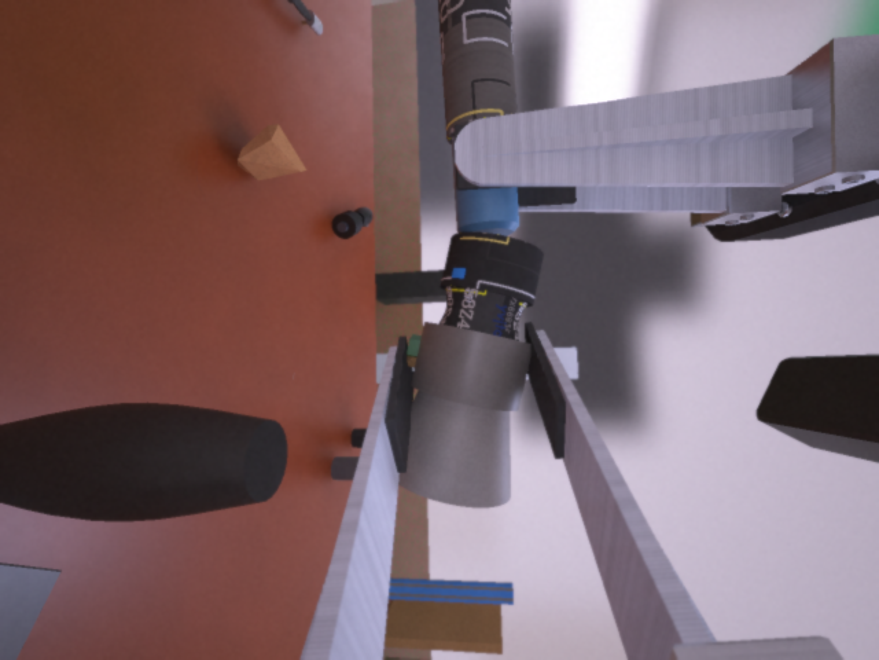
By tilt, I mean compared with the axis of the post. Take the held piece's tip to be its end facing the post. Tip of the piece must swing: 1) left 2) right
1

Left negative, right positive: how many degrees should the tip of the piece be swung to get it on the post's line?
-15°

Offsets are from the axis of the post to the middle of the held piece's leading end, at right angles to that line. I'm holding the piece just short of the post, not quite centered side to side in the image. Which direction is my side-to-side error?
Rightward.

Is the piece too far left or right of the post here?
right

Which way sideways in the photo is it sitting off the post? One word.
right

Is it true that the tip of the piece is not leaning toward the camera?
Yes

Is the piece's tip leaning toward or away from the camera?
It's leaning away from the camera.
